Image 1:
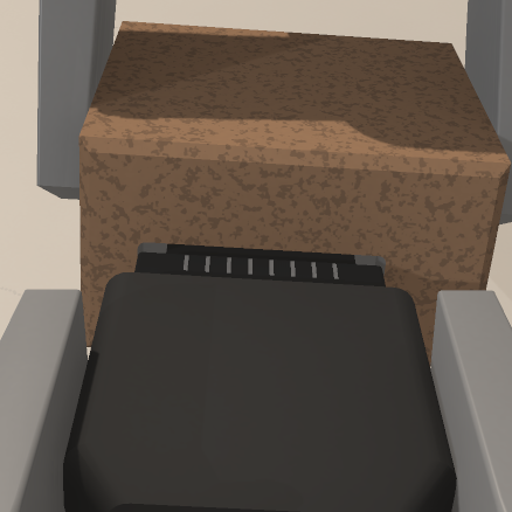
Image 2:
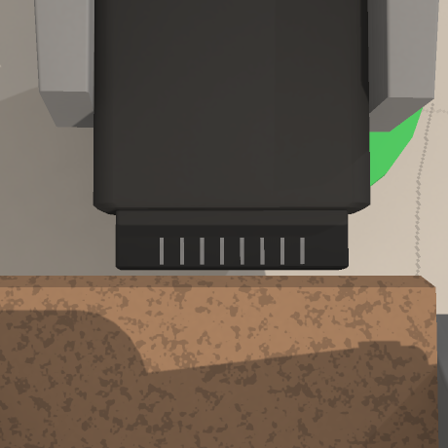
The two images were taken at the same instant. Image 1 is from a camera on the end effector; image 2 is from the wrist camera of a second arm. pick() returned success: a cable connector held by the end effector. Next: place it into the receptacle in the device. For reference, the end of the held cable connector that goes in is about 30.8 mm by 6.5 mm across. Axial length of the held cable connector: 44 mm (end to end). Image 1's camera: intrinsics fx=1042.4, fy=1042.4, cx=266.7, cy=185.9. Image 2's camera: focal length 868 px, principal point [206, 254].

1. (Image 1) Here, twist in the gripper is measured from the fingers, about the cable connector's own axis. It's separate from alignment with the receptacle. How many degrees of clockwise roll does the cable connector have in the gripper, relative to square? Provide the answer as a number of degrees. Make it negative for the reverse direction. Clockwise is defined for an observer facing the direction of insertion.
+4
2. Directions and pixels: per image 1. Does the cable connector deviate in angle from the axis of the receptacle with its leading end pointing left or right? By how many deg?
0 degrees
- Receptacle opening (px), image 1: [260, 273]
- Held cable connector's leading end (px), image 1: [259, 279]
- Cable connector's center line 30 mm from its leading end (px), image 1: [259, 437]
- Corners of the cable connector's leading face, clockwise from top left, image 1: [137, 250], [382, 264], [376, 308], [137, 294]
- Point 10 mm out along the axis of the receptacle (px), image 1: [260, 318]
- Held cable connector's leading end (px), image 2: [231, 269]
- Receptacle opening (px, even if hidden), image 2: [229, 280]
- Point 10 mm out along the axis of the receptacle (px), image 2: [229, 206]
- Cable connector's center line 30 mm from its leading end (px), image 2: [230, 50]
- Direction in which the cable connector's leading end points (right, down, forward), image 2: [0.00, 1.00, -0.06]
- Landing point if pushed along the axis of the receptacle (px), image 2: [231, 280]
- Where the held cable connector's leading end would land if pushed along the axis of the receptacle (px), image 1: [259, 273]
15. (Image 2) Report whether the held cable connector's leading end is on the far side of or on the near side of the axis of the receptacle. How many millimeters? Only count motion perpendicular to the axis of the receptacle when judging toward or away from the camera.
0.0 mm
